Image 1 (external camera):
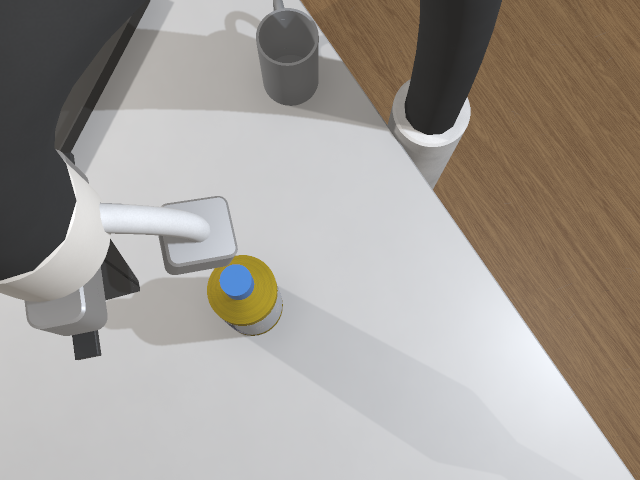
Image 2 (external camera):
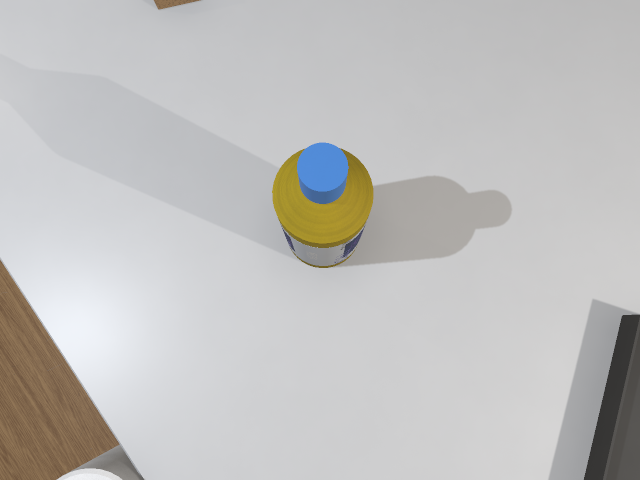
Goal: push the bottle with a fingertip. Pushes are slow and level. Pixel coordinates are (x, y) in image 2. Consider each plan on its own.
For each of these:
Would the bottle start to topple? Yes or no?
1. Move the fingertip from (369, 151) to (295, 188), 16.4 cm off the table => Yes
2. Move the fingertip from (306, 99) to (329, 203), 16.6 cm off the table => Yes
